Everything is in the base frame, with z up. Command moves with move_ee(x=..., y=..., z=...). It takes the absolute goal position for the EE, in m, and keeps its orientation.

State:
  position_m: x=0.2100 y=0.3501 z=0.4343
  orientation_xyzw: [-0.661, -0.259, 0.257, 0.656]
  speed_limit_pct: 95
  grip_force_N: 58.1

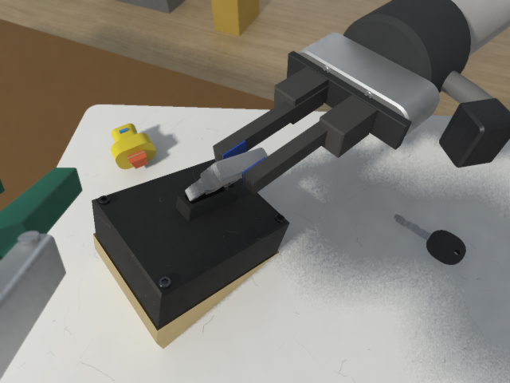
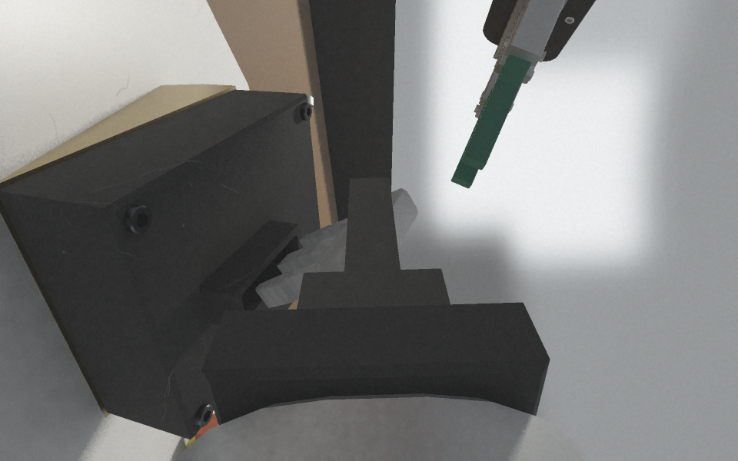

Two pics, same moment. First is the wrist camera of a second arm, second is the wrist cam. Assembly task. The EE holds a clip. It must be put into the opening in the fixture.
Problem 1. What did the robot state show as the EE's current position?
x=0.2100 y=0.3501 z=0.4343
